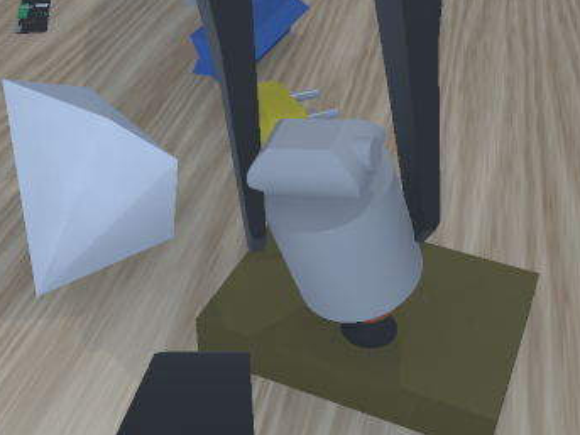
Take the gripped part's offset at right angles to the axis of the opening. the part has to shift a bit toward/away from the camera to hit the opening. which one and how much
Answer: toward, 2.9 mm

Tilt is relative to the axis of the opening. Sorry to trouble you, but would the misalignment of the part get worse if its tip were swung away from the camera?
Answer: Yes

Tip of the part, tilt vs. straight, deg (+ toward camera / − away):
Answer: -9°

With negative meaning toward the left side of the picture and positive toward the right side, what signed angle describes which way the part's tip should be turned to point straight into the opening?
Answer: -18°
